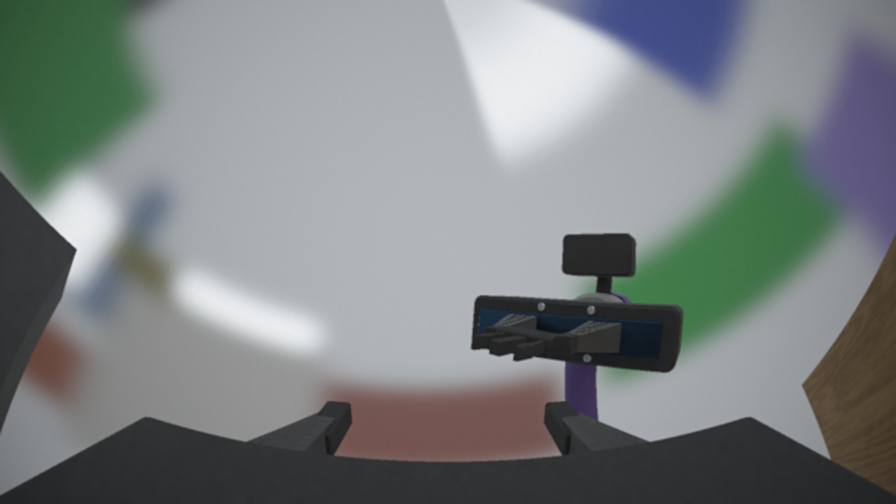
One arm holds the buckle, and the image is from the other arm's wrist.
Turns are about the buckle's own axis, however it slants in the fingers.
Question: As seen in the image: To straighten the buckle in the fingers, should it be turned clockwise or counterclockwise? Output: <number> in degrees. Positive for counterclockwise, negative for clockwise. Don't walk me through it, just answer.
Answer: 5

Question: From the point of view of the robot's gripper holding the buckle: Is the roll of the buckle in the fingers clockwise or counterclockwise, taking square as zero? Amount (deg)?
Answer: Counterclockwise, 5°

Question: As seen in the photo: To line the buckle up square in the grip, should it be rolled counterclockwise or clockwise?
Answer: Counterclockwise

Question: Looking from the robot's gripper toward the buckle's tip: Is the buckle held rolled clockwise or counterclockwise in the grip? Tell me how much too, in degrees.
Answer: Counterclockwise, 5°

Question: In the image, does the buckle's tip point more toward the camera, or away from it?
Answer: Toward
